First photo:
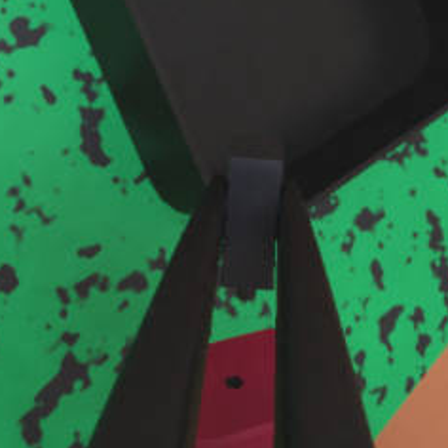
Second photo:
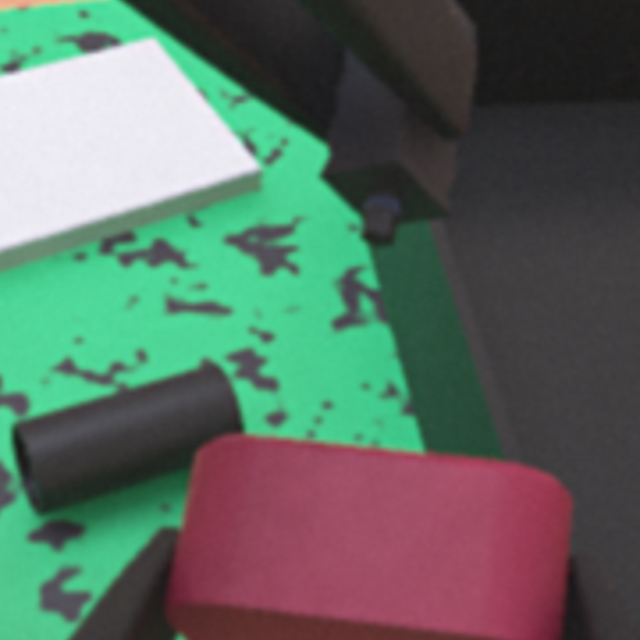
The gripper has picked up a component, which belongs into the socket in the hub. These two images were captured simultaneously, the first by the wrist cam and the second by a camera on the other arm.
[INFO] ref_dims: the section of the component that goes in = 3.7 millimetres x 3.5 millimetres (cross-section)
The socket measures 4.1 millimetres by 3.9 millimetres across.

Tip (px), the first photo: (245, 296)
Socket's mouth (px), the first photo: (234, 382)
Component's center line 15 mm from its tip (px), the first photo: (251, 223)
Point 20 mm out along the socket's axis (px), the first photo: (240, 296)
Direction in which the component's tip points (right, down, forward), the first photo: [-0.08, 0.97, 0.24]
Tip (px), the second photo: (377, 239)
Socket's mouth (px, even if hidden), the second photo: (366, 487)
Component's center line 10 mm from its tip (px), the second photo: (391, 157)
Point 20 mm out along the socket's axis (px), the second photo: (394, 304)
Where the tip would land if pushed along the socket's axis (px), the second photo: (340, 465)
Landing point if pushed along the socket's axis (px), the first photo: (237, 405)
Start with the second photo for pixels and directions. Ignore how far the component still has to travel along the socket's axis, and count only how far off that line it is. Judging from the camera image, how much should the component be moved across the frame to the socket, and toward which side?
3 mm toward the right
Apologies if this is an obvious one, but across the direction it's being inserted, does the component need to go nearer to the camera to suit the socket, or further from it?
further
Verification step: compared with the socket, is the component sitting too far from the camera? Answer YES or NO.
NO
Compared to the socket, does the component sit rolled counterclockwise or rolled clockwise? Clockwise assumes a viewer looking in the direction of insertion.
Clockwise
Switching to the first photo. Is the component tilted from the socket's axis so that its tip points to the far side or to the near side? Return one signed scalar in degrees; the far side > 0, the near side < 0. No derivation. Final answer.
-1.7
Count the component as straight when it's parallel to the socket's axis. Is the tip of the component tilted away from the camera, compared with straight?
No
